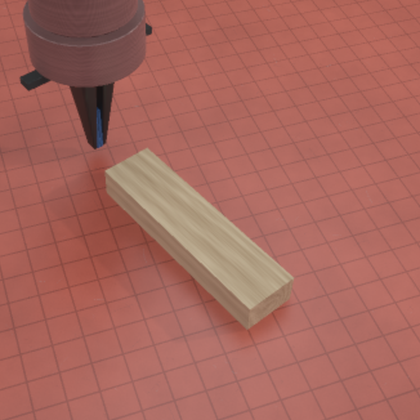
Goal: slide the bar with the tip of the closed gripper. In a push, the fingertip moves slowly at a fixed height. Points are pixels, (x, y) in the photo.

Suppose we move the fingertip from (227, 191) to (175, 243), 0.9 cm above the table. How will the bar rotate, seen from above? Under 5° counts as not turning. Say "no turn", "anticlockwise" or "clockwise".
anticlockwise
